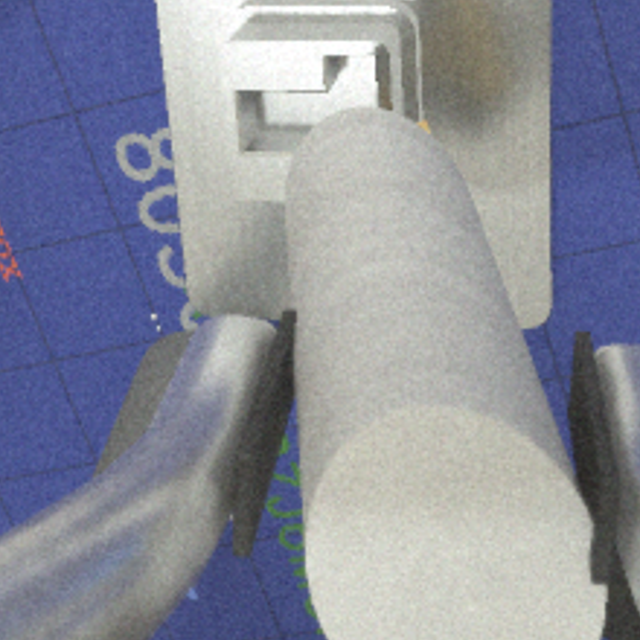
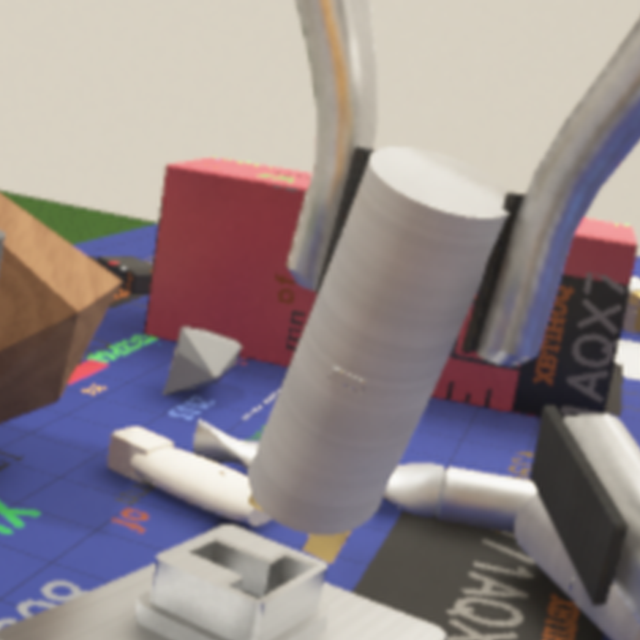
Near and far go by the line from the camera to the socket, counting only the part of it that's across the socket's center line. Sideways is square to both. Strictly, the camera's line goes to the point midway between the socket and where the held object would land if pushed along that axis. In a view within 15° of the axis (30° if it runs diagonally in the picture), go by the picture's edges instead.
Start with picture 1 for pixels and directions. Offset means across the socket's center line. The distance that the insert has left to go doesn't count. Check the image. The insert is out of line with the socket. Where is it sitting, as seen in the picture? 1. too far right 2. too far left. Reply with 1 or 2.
1
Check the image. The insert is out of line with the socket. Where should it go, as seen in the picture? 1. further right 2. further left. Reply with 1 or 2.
2
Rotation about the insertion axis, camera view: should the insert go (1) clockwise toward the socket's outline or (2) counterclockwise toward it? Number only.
1
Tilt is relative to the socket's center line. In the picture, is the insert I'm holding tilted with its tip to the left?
Yes
